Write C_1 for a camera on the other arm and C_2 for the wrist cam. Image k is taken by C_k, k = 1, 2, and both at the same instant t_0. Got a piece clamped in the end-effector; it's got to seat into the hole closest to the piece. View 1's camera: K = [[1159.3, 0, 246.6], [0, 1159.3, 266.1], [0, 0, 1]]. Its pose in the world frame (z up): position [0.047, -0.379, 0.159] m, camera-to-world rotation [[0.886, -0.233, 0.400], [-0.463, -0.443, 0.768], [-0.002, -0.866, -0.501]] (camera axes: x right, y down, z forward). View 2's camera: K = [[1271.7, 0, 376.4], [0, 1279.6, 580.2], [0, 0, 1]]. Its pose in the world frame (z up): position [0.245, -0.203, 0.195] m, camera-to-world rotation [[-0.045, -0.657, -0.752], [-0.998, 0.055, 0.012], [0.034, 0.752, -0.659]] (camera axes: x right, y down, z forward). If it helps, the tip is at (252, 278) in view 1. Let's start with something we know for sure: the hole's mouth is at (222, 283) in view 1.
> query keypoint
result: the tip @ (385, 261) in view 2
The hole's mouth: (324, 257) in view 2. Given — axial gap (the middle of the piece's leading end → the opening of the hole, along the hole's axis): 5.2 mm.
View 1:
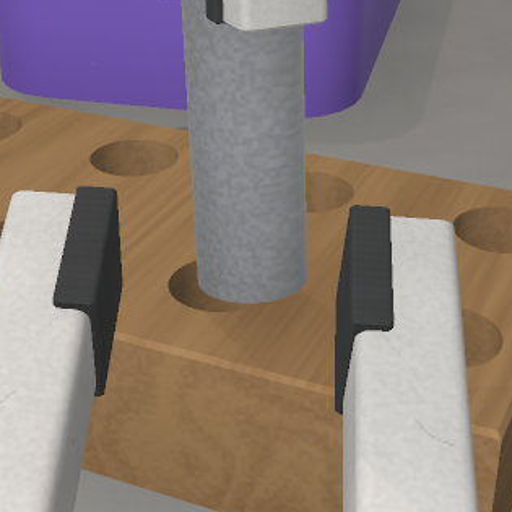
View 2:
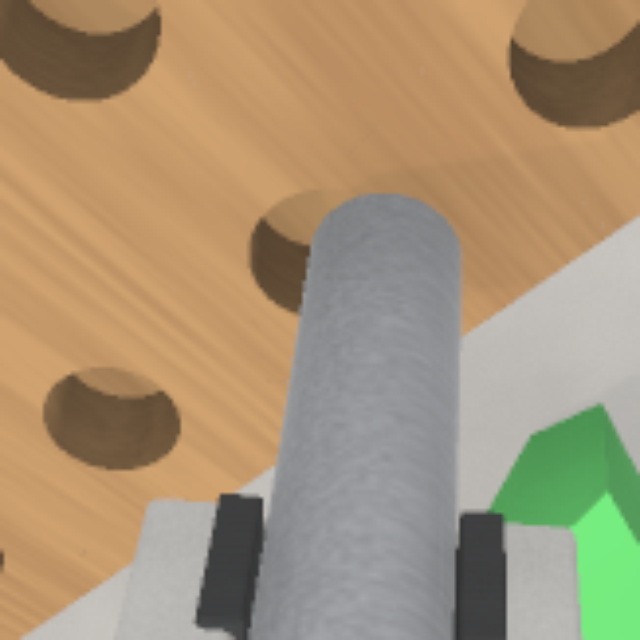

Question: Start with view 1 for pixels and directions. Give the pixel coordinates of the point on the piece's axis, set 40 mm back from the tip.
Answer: (245, 82)
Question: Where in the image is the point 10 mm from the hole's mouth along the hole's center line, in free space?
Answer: (221, 240)
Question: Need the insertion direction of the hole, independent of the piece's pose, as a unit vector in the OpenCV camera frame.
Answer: [0.00, 0.87, 0.50]
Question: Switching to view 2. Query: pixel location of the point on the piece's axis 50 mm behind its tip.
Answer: (363, 513)
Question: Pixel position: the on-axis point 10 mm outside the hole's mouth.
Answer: (325, 299)
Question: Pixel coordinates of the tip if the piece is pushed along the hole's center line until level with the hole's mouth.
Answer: (384, 239)
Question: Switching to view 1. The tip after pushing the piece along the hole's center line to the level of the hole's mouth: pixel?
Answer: (252, 300)
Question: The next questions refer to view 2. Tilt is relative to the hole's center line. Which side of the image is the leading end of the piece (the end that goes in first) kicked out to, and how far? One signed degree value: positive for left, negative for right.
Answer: -5.2°
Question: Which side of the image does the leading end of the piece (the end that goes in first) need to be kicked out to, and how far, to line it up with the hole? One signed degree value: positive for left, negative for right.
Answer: 5.2°
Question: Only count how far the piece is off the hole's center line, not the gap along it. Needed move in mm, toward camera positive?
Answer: -2.6 mm
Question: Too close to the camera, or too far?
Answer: Too close.
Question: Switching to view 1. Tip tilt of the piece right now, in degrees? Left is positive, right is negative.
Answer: -1.9°
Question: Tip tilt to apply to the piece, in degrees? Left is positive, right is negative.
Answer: +1.9°
